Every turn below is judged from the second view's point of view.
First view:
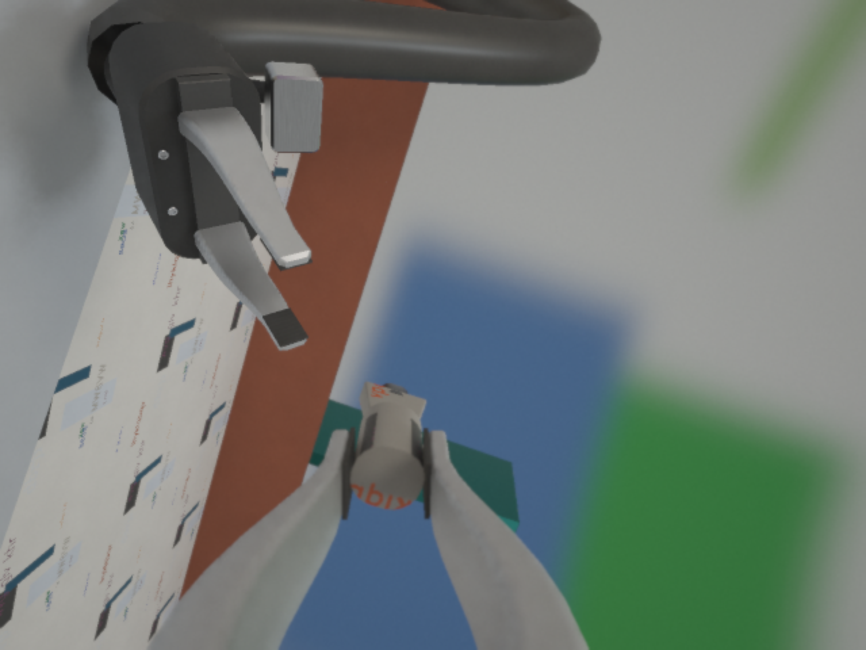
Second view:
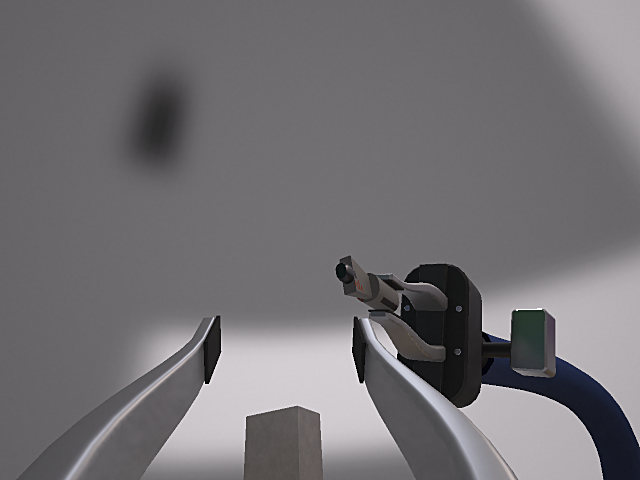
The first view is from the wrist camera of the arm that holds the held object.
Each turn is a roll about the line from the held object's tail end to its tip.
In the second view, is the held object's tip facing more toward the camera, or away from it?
toward
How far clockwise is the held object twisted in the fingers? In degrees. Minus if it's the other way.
-17
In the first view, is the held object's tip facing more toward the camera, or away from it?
away
